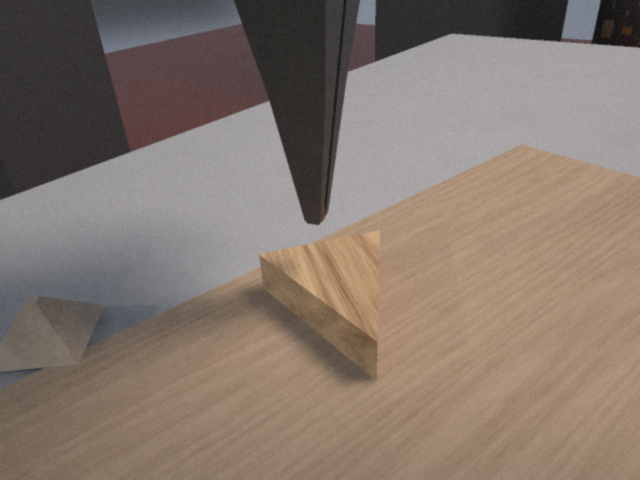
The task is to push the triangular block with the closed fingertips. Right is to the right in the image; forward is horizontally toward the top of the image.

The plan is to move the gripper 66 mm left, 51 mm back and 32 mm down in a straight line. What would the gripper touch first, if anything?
Nothing
